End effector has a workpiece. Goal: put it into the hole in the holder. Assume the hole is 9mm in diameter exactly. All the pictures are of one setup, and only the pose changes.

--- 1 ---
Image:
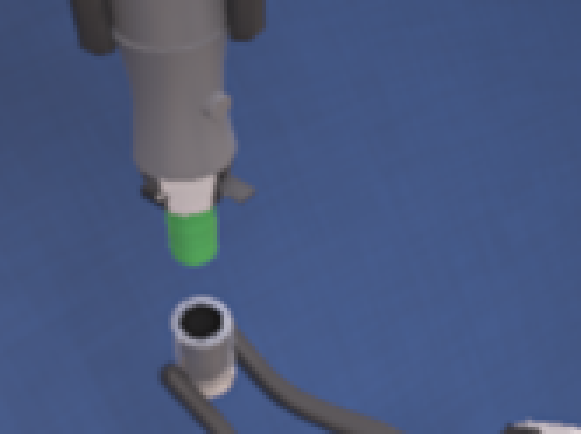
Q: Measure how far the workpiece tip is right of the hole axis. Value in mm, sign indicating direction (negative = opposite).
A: 0
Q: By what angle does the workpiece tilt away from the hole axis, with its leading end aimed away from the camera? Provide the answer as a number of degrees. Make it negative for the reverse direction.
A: 0.0
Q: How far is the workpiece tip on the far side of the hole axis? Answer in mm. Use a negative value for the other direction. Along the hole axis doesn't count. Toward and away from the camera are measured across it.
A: 0
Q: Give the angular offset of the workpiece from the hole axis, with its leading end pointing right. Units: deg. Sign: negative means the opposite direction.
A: 0.0

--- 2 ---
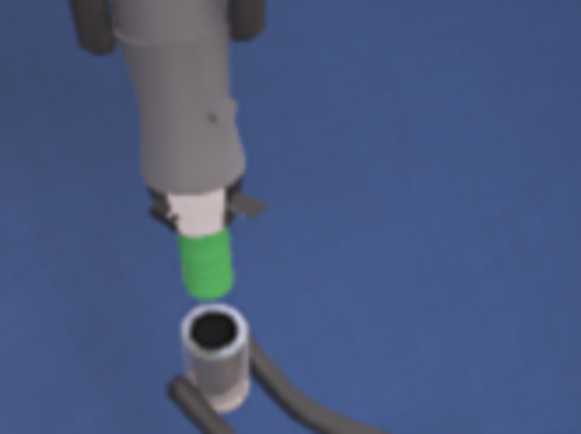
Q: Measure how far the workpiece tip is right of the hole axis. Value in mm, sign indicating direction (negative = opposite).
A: 0
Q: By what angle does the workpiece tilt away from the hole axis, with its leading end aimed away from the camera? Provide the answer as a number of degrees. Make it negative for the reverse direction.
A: -8.9
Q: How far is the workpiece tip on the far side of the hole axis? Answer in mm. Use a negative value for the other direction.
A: 2
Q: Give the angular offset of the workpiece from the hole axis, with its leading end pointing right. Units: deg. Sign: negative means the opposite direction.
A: 2.1

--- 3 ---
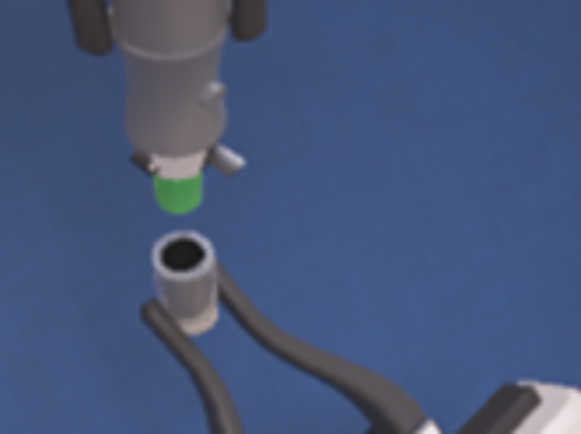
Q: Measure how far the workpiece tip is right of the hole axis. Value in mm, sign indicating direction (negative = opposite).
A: 1
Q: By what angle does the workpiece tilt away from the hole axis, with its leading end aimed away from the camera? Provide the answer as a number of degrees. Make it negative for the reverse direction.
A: 11.4
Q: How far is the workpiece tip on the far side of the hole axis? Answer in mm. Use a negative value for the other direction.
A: 1
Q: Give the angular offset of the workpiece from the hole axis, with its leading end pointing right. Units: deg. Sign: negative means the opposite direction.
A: -1.7

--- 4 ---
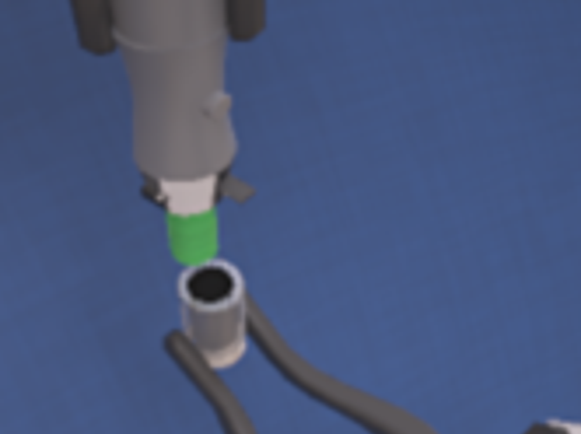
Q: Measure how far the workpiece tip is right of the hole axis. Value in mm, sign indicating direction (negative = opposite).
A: -2
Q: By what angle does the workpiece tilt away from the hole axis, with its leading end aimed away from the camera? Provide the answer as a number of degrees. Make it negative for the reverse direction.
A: 0.0
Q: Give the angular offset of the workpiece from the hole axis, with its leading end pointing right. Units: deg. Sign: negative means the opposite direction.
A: -0.1

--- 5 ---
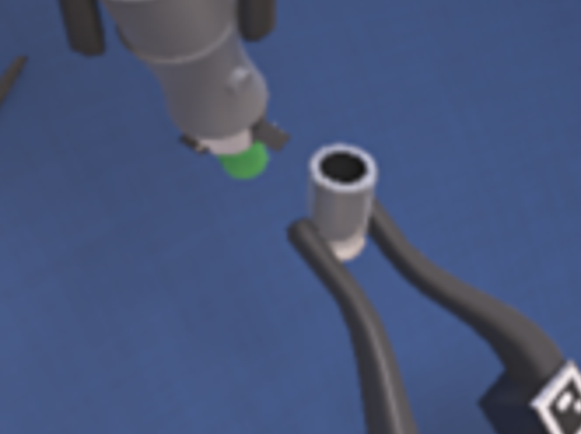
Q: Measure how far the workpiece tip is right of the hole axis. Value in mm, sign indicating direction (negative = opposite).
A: -17
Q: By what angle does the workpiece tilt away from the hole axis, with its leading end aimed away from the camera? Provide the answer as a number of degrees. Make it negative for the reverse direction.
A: 20.6
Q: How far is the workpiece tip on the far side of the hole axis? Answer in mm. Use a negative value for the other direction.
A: -2
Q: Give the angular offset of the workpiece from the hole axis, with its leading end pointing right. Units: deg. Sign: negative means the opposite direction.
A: 6.9
